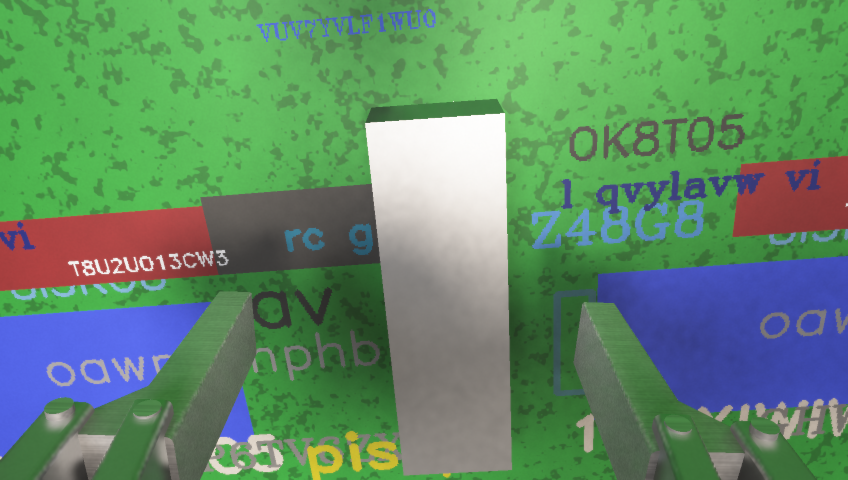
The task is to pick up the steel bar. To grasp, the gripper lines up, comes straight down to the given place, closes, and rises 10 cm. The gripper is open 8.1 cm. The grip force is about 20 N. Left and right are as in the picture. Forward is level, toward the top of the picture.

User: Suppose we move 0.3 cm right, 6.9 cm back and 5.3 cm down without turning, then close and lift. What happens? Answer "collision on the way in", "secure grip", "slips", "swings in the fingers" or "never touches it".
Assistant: swings in the fingers

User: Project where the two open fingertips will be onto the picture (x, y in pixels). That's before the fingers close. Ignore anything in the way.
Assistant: (319, 412) and (537, 418)

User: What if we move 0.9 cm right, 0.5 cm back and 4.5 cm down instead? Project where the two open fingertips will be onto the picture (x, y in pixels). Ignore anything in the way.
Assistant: (319, 264) and (573, 271)

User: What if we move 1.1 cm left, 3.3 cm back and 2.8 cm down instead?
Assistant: (251, 367) and (511, 375)

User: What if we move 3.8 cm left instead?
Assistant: (101, 323) and (425, 333)

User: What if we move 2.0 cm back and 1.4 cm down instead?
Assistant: (274, 359) and (560, 367)

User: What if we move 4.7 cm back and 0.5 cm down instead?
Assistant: (276, 454) and (557, 462)
